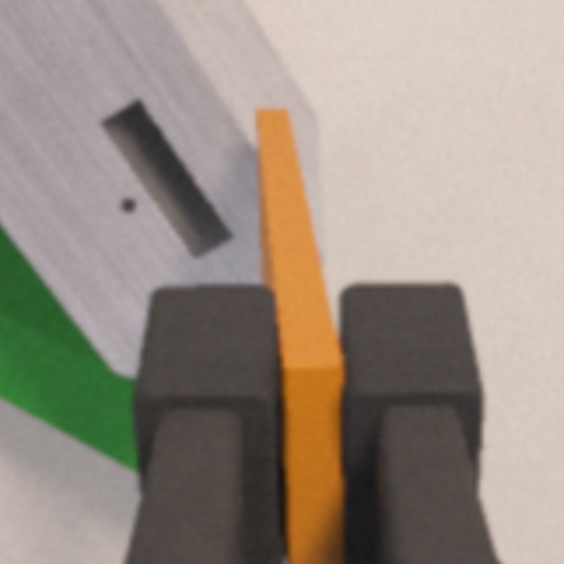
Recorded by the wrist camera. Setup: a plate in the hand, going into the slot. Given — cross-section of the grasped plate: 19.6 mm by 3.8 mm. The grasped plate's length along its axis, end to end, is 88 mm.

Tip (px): [273, 188]
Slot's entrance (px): [168, 182]
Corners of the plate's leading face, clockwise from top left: [255, 108], [287, 107], [291, 265], [260, 266]
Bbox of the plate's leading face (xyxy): [255, 107, 291, 266]
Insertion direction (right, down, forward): [-0.01, -0.49, 0.87]
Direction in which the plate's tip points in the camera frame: [-0.06, -0.36, 0.93]
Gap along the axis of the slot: 8.0 mm
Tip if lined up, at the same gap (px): [163, 206]
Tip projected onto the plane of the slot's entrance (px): [274, 164]

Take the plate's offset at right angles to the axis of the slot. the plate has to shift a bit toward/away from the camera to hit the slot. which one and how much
away, 4.2 mm

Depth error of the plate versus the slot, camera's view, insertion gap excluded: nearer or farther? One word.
nearer

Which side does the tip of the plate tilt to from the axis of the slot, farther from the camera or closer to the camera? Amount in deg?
Farther, 9 degrees

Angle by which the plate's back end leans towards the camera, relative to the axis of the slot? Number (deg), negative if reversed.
9

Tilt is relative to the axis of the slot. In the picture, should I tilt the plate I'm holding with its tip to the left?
No

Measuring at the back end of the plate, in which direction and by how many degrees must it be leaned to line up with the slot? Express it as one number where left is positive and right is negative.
+2°

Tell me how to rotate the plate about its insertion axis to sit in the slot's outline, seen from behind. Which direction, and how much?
Counterclockwise, 30 degrees

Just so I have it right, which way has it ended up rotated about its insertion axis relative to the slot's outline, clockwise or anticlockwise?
Clockwise

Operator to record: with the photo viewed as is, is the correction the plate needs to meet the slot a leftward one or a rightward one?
Leftward
